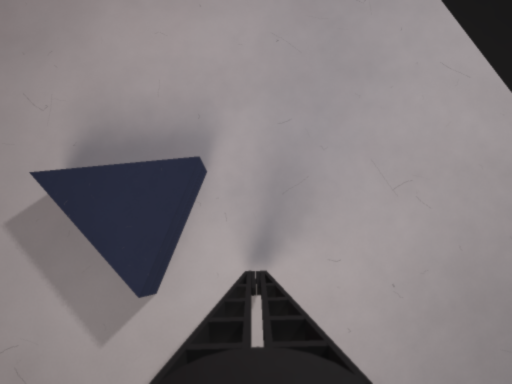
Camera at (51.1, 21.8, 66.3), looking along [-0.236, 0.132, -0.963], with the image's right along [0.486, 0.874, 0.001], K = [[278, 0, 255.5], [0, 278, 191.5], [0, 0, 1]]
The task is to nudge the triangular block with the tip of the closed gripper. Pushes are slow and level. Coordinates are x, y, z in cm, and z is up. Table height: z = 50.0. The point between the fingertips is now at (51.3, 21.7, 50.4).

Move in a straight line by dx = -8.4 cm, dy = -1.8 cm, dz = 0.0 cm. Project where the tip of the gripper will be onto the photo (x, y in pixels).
(162, 163)

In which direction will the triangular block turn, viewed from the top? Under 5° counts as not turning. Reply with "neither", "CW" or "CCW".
CCW
